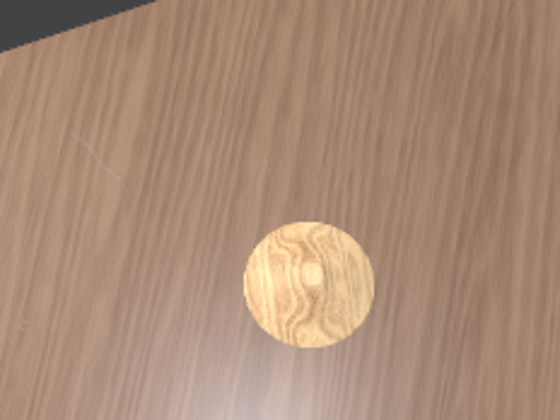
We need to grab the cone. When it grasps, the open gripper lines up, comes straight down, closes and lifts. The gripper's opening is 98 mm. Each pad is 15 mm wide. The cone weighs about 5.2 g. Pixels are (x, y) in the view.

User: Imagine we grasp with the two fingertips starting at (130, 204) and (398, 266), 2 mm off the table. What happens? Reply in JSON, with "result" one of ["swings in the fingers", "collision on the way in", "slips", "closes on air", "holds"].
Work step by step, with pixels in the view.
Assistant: Way in: clear.
The fingers overlap it by 10 mm from their tips.
They meet a corner or a slope.
That's too steep for friction to hold.
Answer: {"result": "slips"}
